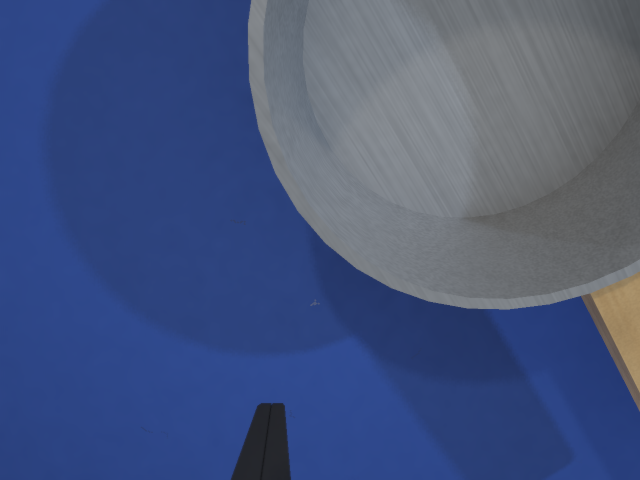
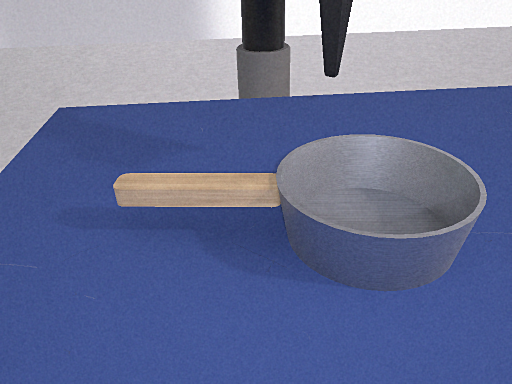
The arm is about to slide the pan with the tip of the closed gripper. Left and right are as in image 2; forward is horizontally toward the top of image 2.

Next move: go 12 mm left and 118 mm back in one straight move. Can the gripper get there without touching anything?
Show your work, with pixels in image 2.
Path of the gripper's tip: (331, 76) to (341, 140)
Height above the table: 88 mm to 88 mm
Nothing is in the way.
Answer: Yes
